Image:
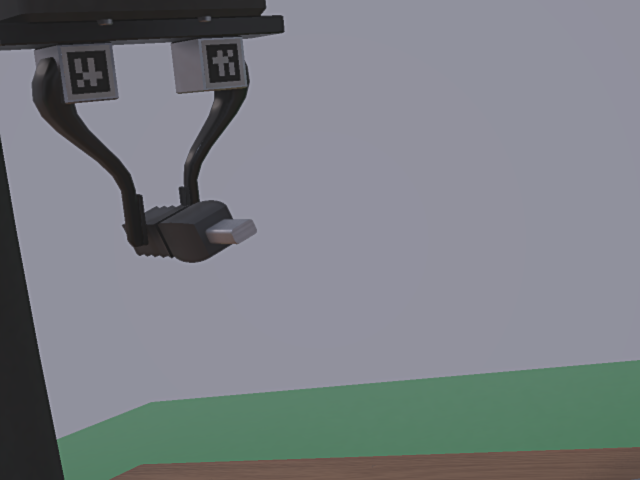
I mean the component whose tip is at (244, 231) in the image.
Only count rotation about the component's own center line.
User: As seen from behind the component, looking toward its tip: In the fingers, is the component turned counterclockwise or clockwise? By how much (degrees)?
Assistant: 18° clockwise
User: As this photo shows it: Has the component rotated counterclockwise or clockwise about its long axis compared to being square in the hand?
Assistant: Counterclockwise
